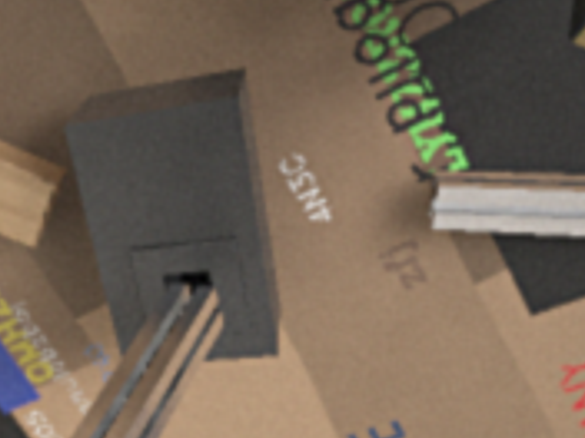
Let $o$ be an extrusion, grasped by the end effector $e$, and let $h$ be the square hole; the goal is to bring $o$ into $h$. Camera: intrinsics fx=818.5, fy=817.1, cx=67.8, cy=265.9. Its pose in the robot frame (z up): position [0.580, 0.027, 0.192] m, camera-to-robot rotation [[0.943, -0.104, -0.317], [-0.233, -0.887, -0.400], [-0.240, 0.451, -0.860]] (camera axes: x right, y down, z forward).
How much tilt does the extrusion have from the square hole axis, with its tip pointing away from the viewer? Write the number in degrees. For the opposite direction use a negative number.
-18
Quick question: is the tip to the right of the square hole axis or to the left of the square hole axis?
Right
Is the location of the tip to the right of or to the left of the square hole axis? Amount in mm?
Right, 2 mm
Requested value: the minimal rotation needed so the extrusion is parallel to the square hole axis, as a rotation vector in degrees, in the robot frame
[-12, 20, 0]
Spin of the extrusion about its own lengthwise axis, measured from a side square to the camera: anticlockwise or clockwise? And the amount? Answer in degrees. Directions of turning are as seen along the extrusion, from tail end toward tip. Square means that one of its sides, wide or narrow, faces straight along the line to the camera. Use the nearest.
Anticlockwise, 34°
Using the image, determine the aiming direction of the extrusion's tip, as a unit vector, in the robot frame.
[0.34, 0.20, -0.92]
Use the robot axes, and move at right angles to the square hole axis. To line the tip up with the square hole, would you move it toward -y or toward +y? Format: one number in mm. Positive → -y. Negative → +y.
+4
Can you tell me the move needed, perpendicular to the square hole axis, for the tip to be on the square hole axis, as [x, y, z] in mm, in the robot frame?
[-3.8, -4.0, 0.0]
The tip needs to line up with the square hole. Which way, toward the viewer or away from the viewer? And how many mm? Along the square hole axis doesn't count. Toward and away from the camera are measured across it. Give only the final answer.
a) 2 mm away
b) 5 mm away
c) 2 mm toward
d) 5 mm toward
b
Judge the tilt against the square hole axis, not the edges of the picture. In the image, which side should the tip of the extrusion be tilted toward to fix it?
Left
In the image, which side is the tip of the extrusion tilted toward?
Right
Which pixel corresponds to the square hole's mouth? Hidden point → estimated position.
(189, 293)
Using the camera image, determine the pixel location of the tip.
(197, 303)
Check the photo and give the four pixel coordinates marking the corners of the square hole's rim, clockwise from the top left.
(161, 274), (209, 270), (217, 312), (170, 316)
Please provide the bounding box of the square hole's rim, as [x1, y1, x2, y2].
[161, 270, 217, 316]
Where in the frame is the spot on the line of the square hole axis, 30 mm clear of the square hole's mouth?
(172, 366)
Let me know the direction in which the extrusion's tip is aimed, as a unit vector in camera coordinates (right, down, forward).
[0.49, -0.62, 0.61]
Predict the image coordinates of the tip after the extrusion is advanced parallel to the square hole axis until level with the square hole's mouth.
(203, 276)
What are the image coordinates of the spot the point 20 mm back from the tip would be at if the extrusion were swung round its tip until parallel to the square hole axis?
(186, 354)
